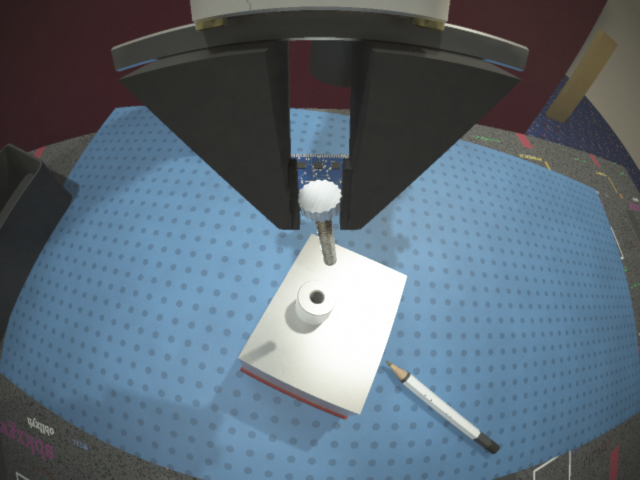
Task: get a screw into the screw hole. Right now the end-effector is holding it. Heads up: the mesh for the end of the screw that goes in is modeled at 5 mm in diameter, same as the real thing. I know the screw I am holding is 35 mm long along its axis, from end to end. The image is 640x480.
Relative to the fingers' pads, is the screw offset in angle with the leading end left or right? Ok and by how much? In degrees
Right, 7°

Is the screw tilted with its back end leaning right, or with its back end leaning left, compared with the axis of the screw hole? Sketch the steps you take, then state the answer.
Leading end at [330, 260]
30 mm back along its center line: [321, 207]
If it were straight, that would be at [349, 204]
The difference has a component of 25.6 px left
At about 3.55 px/mm, that's 25.6 / 3.55 = 7.2 mm
Its back end leans asin(7.2 / 30) = 14° that way, so its leading end points right
So: Left

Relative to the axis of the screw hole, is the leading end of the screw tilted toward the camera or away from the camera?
Away

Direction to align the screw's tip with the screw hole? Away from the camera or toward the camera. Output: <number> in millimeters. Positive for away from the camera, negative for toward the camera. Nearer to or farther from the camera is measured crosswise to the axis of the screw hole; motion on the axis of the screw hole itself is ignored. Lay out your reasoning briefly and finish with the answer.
Leading end at [330, 260], screw hole at [317, 296]
Gap along the axis ≈ 33.9 mm
Pushed straight in, it lands at [316, 299]
Its miss has a component of 2.1 px toward the camera
Scale that way ≈ 1.91 px/mm
Offset = 2.1 / 1.91 = 1.1 mm
So: 1.1
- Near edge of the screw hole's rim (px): [315, 302]
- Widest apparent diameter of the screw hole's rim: 14 px
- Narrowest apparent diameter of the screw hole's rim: 12 px
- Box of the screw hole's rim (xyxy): [310, 290, 324, 303]
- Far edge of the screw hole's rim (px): [319, 291]
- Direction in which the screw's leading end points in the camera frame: [0.11, 0.55, 0.83]
